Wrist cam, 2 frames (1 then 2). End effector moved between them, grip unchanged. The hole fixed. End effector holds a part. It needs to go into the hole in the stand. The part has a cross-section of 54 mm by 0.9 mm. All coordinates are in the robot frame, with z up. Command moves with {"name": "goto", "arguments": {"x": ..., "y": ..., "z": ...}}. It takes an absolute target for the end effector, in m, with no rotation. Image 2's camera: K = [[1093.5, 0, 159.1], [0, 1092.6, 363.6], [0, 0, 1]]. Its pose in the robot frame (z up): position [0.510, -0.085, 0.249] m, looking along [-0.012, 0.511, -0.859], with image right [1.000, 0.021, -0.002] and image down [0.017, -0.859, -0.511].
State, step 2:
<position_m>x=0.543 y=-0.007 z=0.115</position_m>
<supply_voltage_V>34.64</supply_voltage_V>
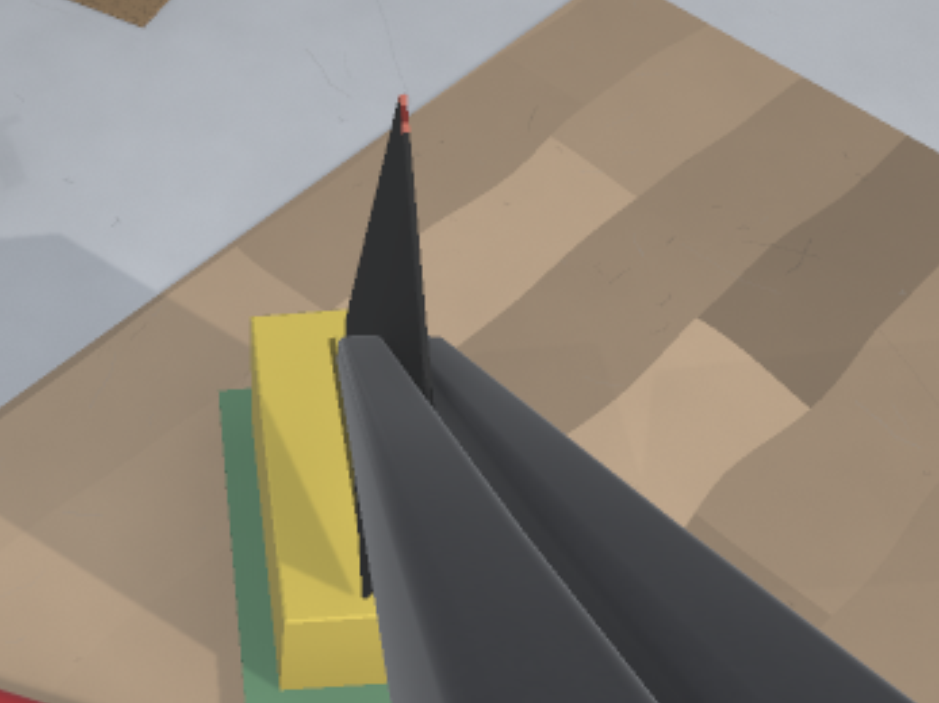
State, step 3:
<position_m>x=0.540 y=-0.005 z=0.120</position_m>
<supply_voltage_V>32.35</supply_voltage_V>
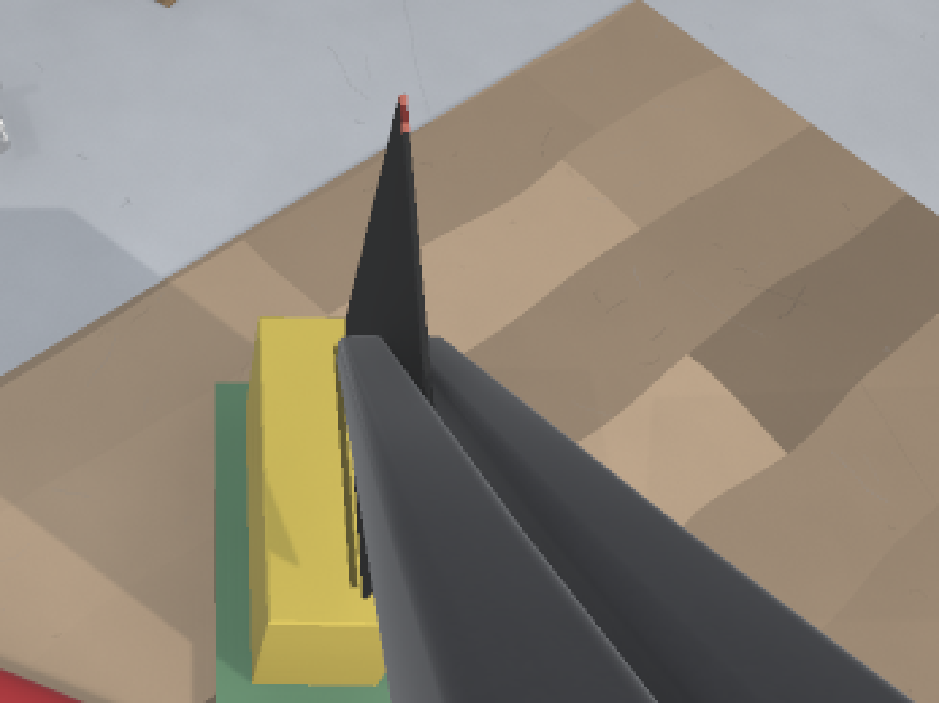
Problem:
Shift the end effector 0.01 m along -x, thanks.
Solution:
{"name": "goto", "arguments": {"x": 0.530, "y": -0.005, "z": 0.120}}

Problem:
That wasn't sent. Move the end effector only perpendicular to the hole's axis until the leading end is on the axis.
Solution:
{"name": "goto", "arguments": {"x": 0.540, "y": 0.001, "z": 0.120}}

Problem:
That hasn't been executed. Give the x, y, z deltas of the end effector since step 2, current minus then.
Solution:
x=-0.003 y=0.002 z=0.005
